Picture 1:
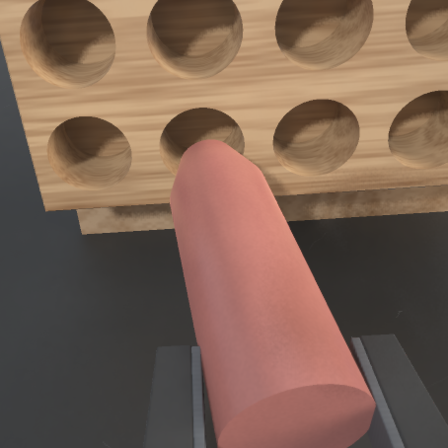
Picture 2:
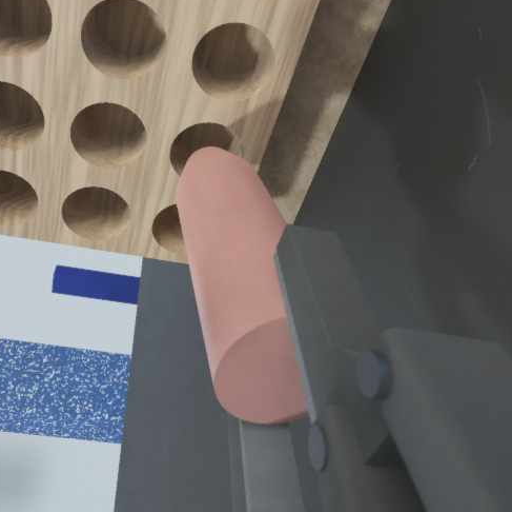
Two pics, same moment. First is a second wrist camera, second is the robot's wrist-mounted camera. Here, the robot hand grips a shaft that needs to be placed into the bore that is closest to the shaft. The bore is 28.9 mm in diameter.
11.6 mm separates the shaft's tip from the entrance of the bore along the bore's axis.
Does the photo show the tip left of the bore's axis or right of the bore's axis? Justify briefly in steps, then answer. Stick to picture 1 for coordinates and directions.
Tip at [207, 163], bore at [201, 147]
Gap along the axis ≈ 11.6 mm
Pushed straight in, it lands at [206, 147]
Its miss has a component of 4.1 px right
Scale that way ≈ 2.96 px/mm
Offset = 4.1 / 2.96 = 1.4 mm
Answer: Right

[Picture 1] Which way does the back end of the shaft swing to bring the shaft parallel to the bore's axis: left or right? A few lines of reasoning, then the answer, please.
Tip at [207, 163]
50 mm back along its center line: [247, 283]
If it were straight, that would be at [218, 271]
The difference has a component of 28.6 px right
At about 4.37 px/mm, that's 28.6 / 4.37 = 6.5 mm
Its back end leans asin(6.5 / 50) = 7° that way, so its tip points left
Answer: Left

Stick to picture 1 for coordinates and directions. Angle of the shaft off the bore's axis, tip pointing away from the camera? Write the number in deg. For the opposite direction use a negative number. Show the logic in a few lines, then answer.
Tip at [207, 163]
50 mm back along its center line: [247, 283]
If it were straight, that would be at [218, 271]
The difference has a component of 16.2 px away from the camera
At about 3.28 px/mm, that's 16.2 / 3.28 = 4.9 mm
Its back end leans asin(4.9 / 50) = 6° that way, so its tip points toward the camera
Answer: -6

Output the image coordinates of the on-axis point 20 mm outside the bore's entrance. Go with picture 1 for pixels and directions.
[204, 177]

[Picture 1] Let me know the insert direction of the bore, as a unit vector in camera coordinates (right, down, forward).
[0.00, -0.49, 0.87]

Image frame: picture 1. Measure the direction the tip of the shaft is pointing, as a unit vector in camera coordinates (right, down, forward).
[-0.14, -0.56, 0.82]

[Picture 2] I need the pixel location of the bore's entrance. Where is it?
[206, 155]

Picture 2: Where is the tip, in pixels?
[209, 169]

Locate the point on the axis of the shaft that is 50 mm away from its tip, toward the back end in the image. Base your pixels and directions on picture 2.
[243, 257]

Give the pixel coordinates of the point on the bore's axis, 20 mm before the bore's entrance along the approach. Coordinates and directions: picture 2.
[209, 185]

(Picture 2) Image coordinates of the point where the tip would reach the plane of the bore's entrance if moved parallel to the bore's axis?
[207, 152]
